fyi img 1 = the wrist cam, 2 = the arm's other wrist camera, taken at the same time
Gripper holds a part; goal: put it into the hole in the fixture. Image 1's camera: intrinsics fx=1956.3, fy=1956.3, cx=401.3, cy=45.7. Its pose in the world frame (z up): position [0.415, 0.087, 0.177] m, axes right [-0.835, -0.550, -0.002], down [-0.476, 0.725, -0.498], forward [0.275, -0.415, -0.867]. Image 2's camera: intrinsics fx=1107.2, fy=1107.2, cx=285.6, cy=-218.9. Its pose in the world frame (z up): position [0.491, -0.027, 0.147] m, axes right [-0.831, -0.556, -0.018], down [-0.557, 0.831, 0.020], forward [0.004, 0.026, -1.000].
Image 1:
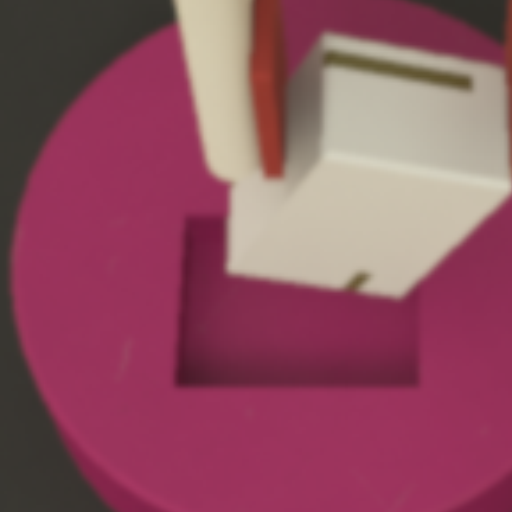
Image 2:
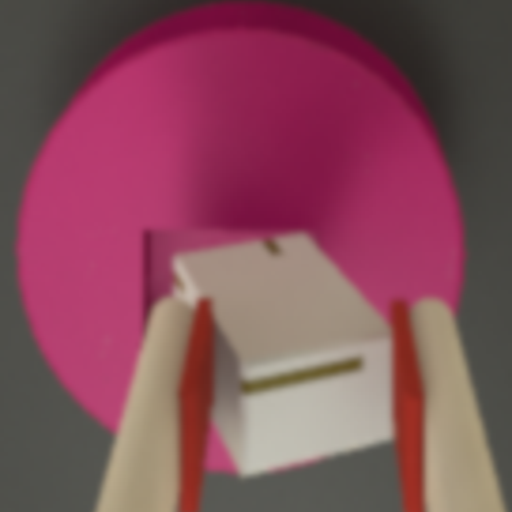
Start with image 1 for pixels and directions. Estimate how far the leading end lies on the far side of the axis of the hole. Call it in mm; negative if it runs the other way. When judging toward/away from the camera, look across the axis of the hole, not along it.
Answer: +4
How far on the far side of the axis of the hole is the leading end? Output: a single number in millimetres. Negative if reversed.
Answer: +4
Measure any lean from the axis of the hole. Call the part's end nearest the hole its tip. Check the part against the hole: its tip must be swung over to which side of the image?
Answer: Right
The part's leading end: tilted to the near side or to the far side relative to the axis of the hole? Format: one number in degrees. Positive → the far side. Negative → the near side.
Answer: +3
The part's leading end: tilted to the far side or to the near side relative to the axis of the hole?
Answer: far side
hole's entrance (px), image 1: (299,299)
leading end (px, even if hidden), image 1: (314,229)
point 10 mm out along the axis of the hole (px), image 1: (294,255)
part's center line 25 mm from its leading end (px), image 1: (419,110)
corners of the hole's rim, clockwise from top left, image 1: (185,214), (420,214), (420,388), (173,387)
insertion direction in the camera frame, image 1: [0.00, 0.50, 0.87]
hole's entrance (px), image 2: (230,298)
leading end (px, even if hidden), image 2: (239,288)
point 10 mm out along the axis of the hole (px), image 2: (224,339)
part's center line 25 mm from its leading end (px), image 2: (320,402)
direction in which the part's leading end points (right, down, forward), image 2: [-0.36, -0.03, 0.93]
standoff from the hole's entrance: 6 mm
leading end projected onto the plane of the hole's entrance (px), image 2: (242,265)
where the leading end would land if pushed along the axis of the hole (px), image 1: (317,256)
